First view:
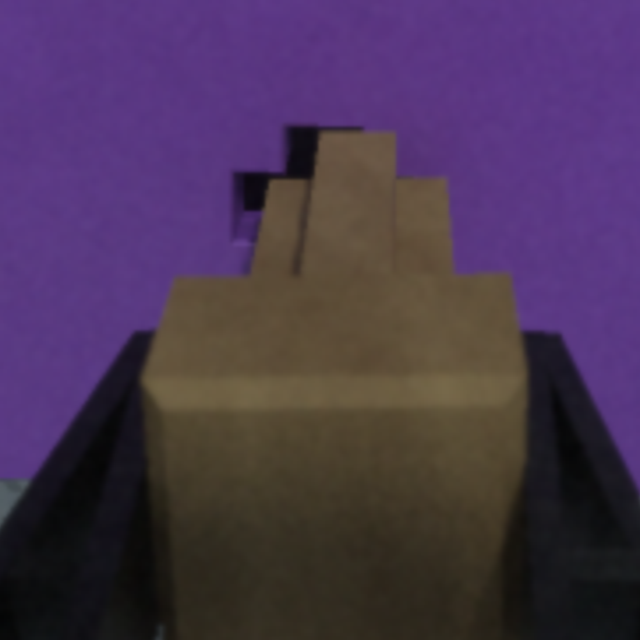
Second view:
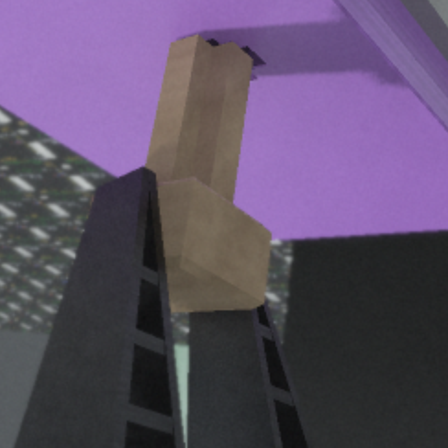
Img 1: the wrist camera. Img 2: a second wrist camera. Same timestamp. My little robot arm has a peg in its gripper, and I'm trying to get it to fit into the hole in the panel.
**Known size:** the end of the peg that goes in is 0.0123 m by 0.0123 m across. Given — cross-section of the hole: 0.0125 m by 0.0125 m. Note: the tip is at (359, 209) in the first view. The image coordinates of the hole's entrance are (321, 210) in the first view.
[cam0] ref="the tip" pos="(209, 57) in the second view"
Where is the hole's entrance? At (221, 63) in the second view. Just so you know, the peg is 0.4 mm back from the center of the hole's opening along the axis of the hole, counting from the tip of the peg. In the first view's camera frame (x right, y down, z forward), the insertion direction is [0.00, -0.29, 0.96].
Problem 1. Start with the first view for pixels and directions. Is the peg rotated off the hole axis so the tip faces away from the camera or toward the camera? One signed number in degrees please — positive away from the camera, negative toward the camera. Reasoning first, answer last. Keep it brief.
If it were straight, the peg would be seen about 25° from end-on
It's seen about 26° from end-on
Its rear end leans 26 - 25 = 1° away from the camera, so its tip points toward the camera
So: -1

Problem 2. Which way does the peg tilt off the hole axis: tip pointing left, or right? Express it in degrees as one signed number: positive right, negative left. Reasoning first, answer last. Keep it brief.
Tip at (359, 209)
30 mm back along its center line: (342, 474)
If it were straight, that would be at (327, 461)
The difference has a component of 17.3 px right
At about 20.02 px/mm, that's 17.3 / 20.02 = 0.9 mm
Its rear end leans asin(0.9 / 30) = 2° that way, so its tip points left
So: -2

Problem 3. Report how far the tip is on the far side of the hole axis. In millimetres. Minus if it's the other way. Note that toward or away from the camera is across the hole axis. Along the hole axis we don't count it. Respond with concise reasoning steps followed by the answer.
The first view: tip at (359, 209), hole at (321, 210)
The second view: tip at (209, 57), hole at (221, 63)
Let g be the gap along the axis, d the offset away from the first view's camera, and s the offset to the right in the first view
s ≈ 2.6 mm
In the first view it looks -0.6 mm out along the axis: 0.42 g + 0.91 d - 0.03 s = -0.6
In the second view it looks -0.6 mm out along the axis: 0.87 g - 0.26 d - 0.43 s = -0.6
Solving: g = 0.4 mm, d = -0.7 mm
So: -0.7
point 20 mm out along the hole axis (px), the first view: (293, 357)
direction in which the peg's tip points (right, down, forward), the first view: [-0.03, -0.31, 0.95]
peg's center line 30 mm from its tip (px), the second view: (176, 250)
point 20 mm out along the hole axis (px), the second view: (201, 186)
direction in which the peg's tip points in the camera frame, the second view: [0.16, -0.83, 0.53]
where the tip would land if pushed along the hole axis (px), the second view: (210, 55)
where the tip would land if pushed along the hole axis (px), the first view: (359, 207)
